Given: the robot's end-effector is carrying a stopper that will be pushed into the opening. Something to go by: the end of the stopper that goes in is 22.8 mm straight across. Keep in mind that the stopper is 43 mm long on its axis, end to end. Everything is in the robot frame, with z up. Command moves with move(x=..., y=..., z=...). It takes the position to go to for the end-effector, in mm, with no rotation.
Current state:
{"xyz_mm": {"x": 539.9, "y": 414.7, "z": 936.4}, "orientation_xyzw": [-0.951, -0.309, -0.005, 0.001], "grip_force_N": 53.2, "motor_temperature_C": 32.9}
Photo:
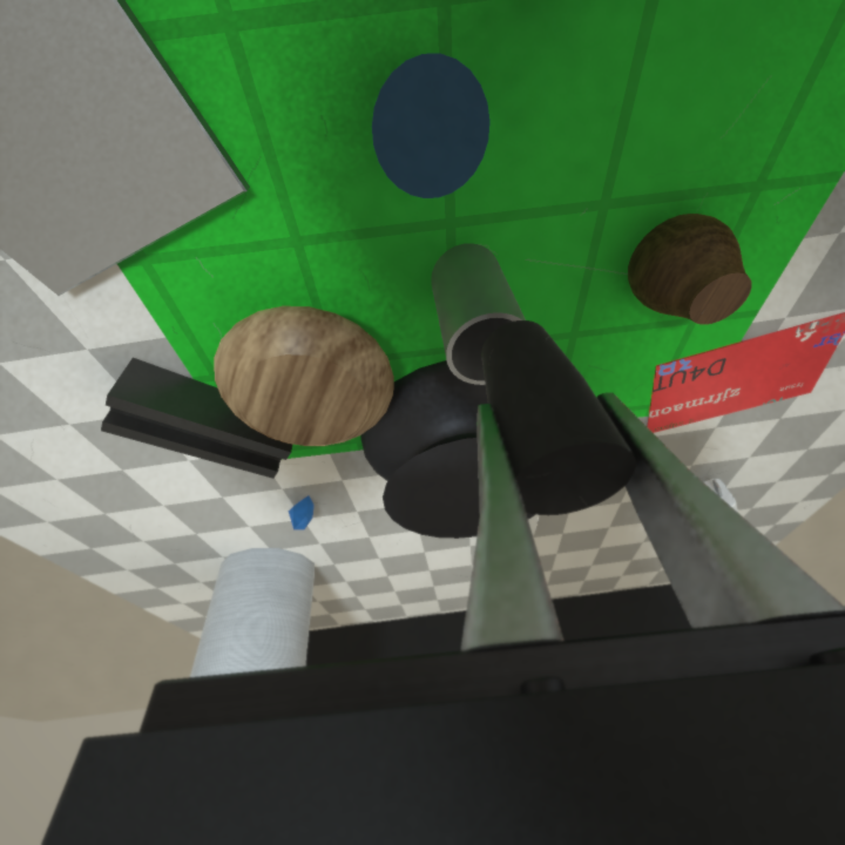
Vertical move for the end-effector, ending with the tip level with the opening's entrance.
move(x=539.9, y=414.7, z=925.6)
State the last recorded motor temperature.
32.9 C
